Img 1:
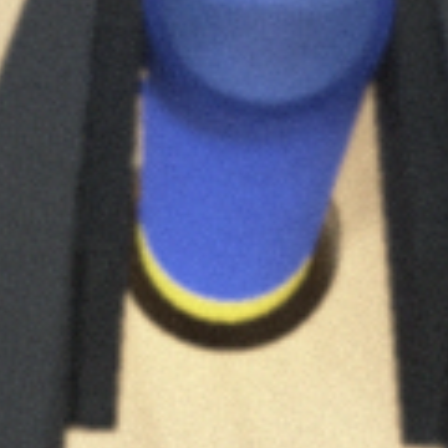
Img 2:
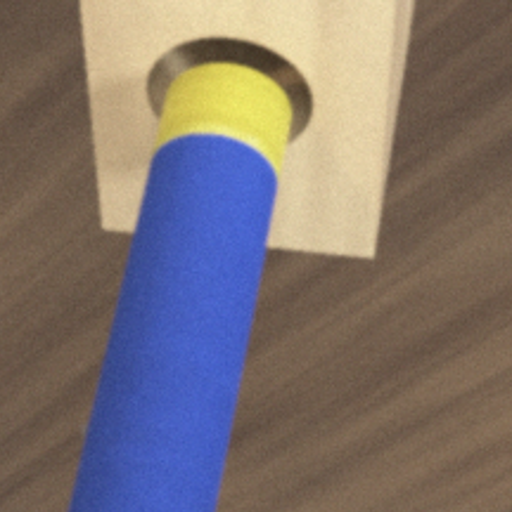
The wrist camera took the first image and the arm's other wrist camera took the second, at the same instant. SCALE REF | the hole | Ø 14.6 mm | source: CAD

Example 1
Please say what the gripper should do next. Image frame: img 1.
It's lined up and straight, so push it straight in.
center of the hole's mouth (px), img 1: [228, 238]
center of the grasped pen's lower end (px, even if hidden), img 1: [226, 236]
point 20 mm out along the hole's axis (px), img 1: [238, 181]
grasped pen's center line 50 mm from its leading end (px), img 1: [256, 67]
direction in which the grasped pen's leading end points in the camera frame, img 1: [-0.02, 0.29, 0.96]
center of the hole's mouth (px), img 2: [229, 98]
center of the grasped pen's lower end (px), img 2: [230, 100]
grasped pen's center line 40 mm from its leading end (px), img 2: [146, 487]
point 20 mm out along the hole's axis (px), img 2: [190, 280]
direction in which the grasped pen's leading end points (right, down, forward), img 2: [0.20, -0.85, 0.48]
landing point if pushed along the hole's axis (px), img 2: [230, 99]
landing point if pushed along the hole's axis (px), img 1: [226, 236]
